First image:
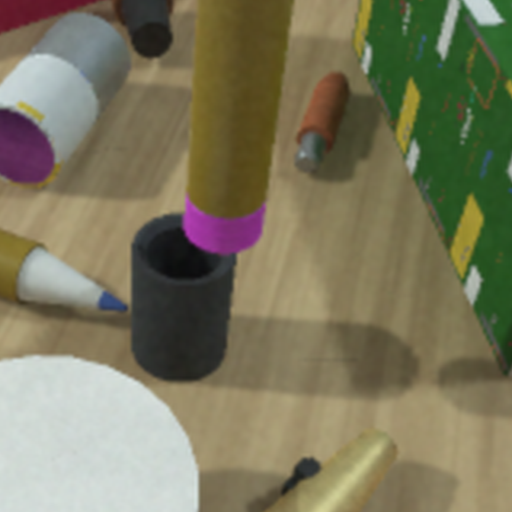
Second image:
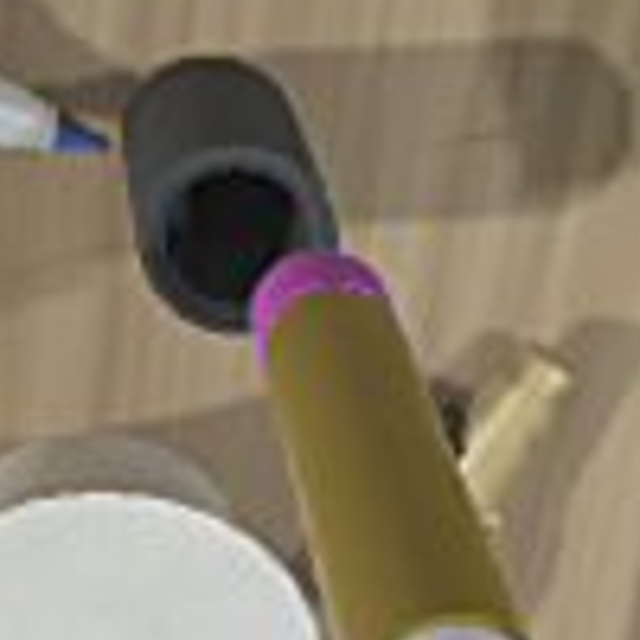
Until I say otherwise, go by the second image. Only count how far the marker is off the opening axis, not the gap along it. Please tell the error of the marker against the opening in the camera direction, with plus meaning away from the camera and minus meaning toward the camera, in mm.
+7.3 mm
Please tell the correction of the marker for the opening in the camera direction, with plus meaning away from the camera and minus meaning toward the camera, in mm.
-7.3 mm
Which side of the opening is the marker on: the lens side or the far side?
the far side
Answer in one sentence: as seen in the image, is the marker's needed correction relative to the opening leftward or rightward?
Its needed correction is leftward.
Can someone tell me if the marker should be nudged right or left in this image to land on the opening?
It should be nudged left.
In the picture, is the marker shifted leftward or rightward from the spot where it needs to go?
It's shifted rightward.
